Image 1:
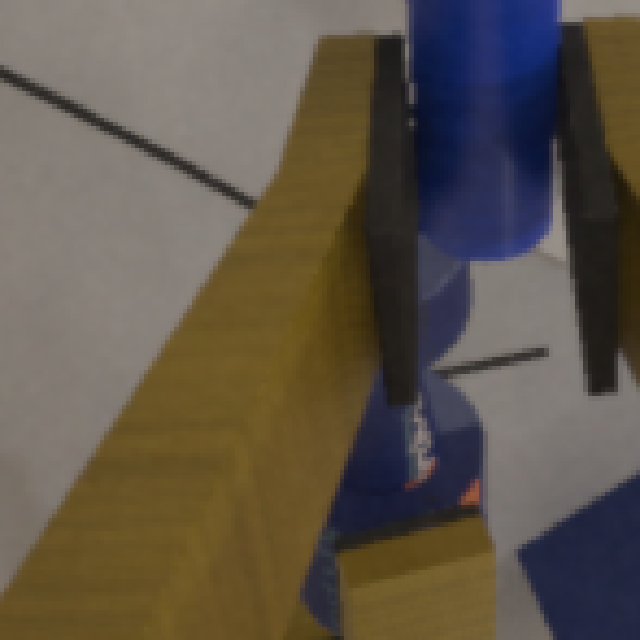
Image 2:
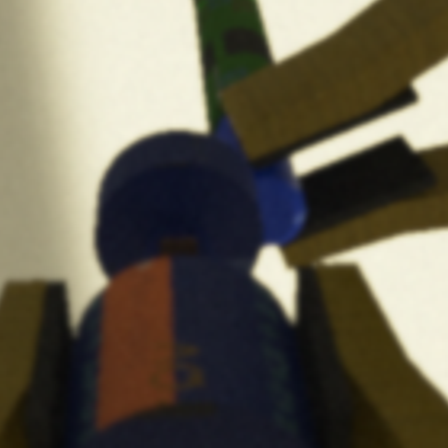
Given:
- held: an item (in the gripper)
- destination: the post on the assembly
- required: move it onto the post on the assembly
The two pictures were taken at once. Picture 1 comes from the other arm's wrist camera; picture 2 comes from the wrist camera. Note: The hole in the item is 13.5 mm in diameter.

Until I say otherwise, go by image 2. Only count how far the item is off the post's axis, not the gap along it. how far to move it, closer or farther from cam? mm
farther, 11 mm
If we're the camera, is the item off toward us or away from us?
toward us
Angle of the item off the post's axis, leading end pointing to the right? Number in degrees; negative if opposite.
0
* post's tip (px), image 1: (485, 227)
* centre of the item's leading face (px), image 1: (358, 230)
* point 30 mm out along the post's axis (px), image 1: (487, 416)
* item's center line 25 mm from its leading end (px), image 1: (372, 376)
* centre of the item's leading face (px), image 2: (176, 203)
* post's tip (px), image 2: (266, 219)
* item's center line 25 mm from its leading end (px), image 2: (180, 292)
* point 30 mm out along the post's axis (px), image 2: (285, 321)
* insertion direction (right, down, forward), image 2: [0.01, -0.64, 0.77]
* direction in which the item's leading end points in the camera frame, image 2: [0.01, -0.64, 0.77]
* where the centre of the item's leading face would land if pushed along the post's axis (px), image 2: (174, 171)
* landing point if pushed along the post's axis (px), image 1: (351, 155)
